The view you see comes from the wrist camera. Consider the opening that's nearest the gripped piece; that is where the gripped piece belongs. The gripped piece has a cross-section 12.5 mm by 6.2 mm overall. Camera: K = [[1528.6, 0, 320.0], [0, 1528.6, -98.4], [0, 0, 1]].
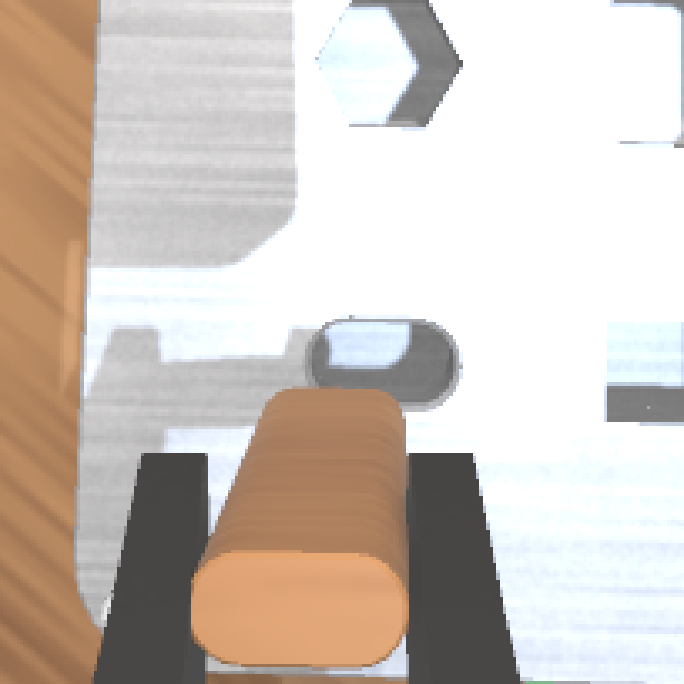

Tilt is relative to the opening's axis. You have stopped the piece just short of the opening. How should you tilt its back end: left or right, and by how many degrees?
Right, 3°

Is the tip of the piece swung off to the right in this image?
Yes.

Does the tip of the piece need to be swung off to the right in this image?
No.

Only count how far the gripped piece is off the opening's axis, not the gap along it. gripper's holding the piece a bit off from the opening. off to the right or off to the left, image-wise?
to the left

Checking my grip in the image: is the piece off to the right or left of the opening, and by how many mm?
Left, 4.9 mm

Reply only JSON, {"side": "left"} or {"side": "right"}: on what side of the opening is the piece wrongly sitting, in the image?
{"side": "left"}

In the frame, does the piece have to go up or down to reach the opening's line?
It has to go up in the frame.

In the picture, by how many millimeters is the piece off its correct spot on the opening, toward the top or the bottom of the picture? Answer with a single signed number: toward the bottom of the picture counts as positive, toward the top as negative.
+1.9 mm
